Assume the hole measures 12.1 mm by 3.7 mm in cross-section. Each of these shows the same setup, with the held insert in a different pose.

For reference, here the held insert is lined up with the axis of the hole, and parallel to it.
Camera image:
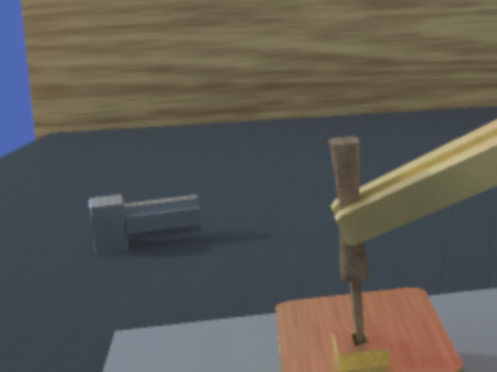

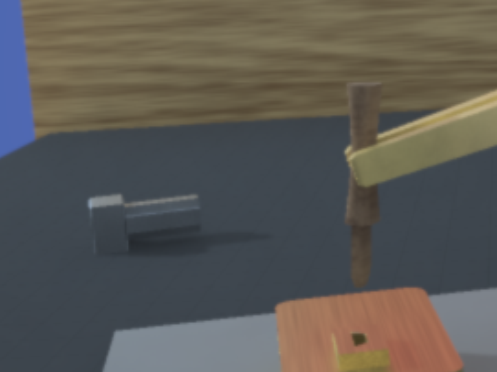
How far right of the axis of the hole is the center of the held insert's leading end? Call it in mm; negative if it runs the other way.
+1.7

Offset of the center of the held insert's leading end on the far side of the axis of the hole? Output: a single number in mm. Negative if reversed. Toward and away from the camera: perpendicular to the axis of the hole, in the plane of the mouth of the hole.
-1.6
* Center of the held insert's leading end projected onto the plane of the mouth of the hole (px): (366,339)
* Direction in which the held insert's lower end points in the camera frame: [-0.02, 1.00, 0.05]
